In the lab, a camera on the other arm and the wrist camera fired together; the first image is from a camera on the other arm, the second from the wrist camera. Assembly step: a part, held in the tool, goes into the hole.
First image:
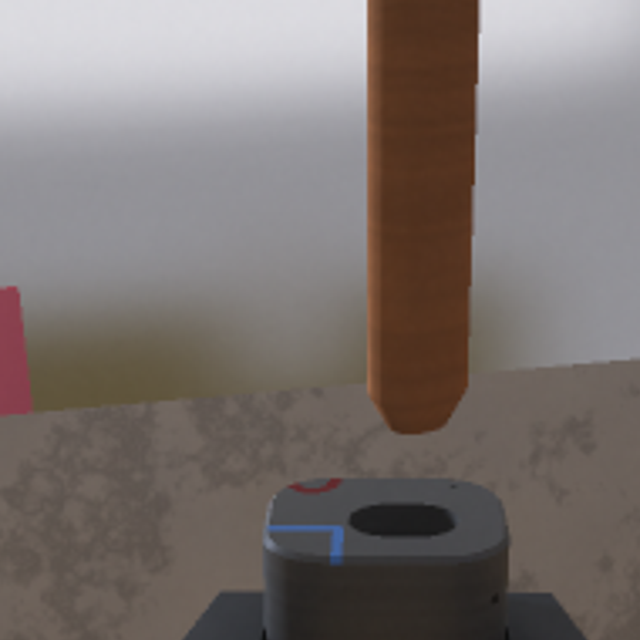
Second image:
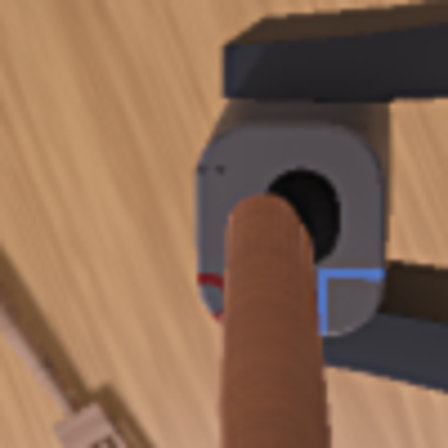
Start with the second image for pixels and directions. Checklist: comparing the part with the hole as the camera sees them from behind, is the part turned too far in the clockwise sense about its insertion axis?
No
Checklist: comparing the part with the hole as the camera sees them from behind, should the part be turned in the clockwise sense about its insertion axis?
Yes
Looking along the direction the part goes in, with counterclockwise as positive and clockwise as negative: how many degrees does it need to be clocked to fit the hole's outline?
-30°
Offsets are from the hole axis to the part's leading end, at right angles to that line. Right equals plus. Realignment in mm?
3.2 mm
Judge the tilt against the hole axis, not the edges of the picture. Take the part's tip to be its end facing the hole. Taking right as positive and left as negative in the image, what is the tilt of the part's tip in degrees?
-5°
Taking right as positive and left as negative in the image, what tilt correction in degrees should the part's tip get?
5°
